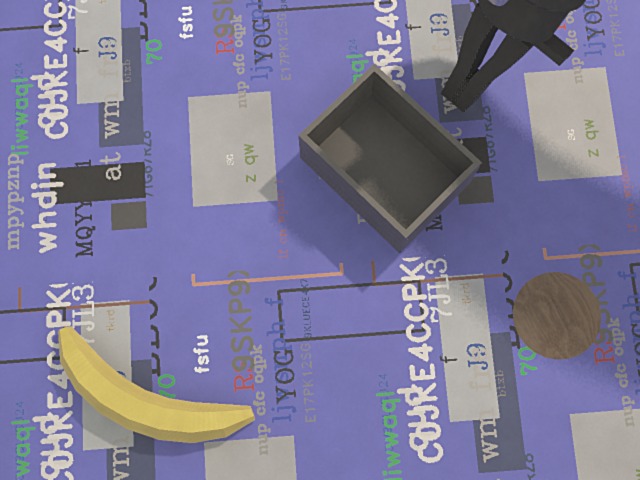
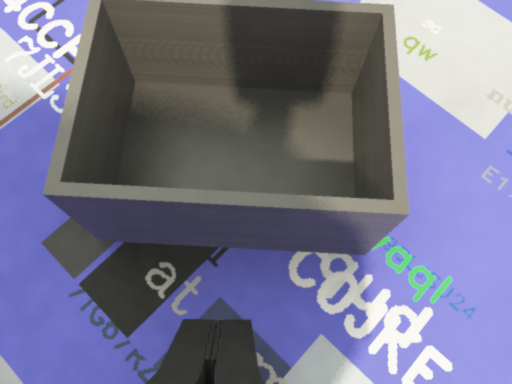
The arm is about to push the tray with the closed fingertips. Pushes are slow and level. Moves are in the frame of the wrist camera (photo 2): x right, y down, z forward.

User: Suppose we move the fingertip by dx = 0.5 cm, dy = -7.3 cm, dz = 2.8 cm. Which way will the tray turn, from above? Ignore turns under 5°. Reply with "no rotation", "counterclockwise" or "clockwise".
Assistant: no rotation

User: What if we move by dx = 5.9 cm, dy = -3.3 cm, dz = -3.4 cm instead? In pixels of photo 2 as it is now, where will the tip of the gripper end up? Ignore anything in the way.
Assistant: [449, 262]

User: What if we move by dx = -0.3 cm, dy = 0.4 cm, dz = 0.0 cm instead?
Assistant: [206, 361]

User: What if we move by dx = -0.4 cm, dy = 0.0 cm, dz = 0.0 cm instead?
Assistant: [204, 349]

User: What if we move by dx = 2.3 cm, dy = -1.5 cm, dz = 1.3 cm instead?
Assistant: [286, 293]

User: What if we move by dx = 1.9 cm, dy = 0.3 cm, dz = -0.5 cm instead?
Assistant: [278, 364]
